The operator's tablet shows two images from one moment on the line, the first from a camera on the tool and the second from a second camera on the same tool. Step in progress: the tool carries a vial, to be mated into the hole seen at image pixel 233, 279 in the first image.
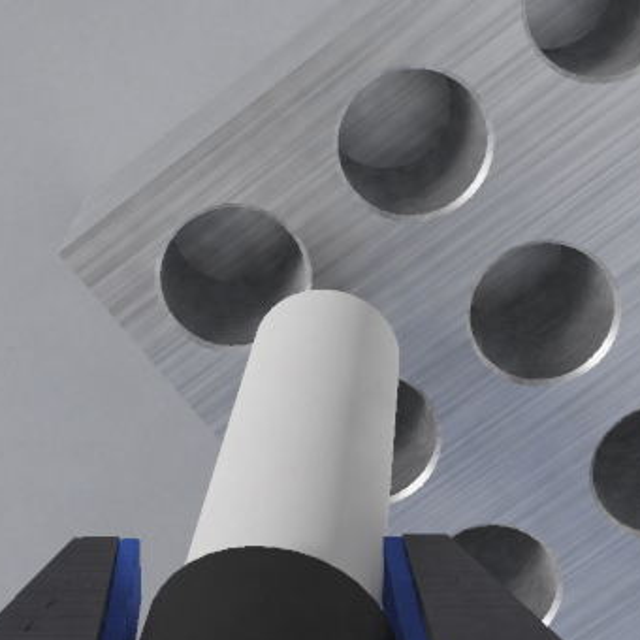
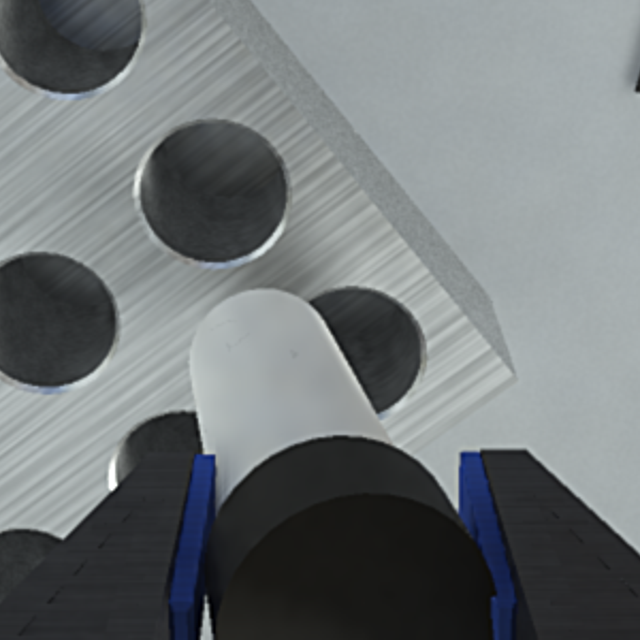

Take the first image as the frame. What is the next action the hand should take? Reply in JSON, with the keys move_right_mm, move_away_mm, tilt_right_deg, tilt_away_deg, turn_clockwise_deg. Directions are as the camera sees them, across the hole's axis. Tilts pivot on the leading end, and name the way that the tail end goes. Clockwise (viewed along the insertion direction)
{"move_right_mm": -11.0, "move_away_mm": -6.8, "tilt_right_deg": 10, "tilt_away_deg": -6, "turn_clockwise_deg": 0}
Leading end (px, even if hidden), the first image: (326, 351)
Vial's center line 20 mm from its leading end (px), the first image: (309, 440)
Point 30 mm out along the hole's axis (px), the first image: (232, 367)
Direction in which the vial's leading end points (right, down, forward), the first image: [0.15, -0.36, 0.92]
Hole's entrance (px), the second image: (350, 357)
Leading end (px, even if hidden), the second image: (260, 356)
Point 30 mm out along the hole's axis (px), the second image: (358, 478)
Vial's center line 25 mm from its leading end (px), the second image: (288, 434)
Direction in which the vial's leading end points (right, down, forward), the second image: [-0.17, -0.12, 0.98]
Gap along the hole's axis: 11.2 mm
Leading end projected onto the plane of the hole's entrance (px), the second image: (264, 318)
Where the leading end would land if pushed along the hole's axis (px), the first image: (320, 319)

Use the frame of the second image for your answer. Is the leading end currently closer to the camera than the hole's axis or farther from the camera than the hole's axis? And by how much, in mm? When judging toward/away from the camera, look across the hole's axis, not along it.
5.5 mm closer

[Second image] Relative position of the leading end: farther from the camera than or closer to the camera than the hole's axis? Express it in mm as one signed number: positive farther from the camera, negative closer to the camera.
-5.5

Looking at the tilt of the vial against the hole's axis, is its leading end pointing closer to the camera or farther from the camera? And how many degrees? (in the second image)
7° farther

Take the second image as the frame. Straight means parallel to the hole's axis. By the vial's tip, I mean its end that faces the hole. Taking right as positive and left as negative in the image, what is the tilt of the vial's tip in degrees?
-9°

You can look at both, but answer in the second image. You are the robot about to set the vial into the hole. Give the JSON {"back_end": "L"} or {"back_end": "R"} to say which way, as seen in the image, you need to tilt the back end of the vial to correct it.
{"back_end": "L"}
